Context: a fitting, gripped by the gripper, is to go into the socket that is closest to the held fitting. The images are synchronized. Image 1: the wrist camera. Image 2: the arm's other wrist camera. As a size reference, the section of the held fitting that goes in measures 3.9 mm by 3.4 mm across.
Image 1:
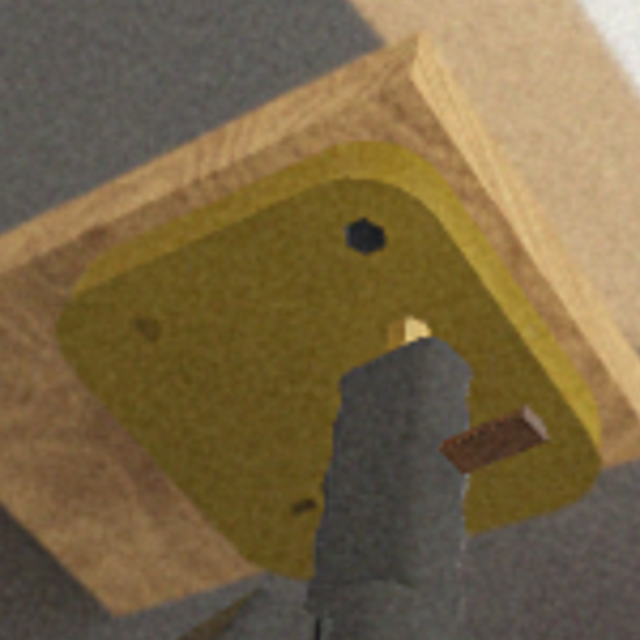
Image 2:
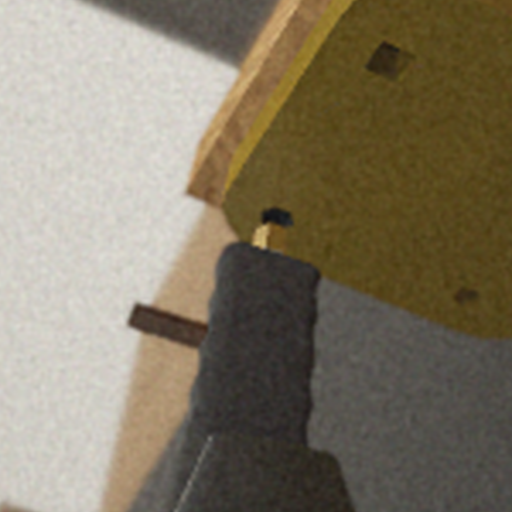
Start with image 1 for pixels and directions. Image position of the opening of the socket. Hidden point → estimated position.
(364, 236)
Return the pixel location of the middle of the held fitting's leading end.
(409, 332)
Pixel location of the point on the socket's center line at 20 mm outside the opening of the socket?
(324, 402)
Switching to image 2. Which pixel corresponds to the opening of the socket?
(276, 218)
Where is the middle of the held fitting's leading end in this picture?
(272, 234)
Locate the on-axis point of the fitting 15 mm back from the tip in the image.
(256, 355)
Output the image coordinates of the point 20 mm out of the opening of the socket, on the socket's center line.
(253, 372)
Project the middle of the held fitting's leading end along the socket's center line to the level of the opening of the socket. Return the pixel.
(280, 182)
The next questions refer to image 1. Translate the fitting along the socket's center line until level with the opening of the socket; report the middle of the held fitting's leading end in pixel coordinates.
(419, 273)
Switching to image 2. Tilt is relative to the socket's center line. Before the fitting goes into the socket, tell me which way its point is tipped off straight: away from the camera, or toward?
Away
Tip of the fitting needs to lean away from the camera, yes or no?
No
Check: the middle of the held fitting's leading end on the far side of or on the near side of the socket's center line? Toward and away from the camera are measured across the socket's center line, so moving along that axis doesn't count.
near side
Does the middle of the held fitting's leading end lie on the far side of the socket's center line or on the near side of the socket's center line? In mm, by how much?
6.4 mm to the near side
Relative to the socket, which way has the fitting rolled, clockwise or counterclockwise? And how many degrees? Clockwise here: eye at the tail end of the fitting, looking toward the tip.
5° counterclockwise
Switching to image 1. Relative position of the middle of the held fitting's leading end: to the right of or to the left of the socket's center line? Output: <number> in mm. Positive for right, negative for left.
5.7
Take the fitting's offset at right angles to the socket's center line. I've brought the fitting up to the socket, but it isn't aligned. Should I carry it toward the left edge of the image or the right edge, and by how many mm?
The left edge, 5.7 mm
